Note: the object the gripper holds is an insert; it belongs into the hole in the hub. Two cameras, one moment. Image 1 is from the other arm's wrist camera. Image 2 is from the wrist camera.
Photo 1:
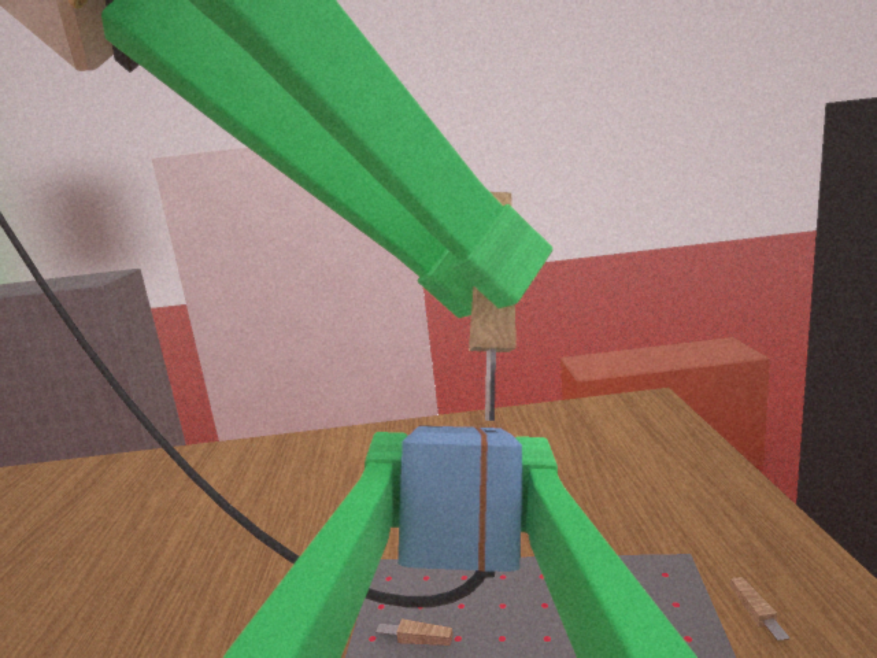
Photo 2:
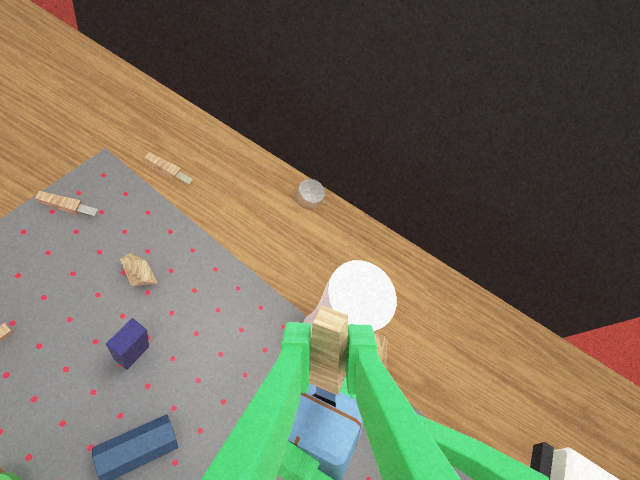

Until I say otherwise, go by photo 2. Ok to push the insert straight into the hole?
Not yet. Twist the insert 3° clockwise, as seen from its back end. Then slide it straight in.
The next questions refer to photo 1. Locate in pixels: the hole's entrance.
(490, 431)
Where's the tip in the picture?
(489, 420)
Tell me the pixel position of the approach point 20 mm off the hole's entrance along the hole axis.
(492, 353)
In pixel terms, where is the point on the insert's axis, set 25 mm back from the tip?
(492, 323)
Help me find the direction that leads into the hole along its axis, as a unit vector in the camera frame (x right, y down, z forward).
[-0.03, 0.99, -0.12]
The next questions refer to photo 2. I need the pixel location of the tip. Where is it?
(326, 396)
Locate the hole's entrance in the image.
(325, 398)
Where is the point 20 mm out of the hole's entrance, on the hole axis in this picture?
(326, 376)
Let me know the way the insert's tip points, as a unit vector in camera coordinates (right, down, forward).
[-0.01, 0.69, 0.72]
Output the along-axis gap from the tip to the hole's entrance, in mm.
3 mm
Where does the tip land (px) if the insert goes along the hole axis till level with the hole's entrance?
(325, 399)
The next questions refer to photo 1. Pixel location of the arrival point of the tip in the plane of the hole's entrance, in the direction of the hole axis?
(489, 431)
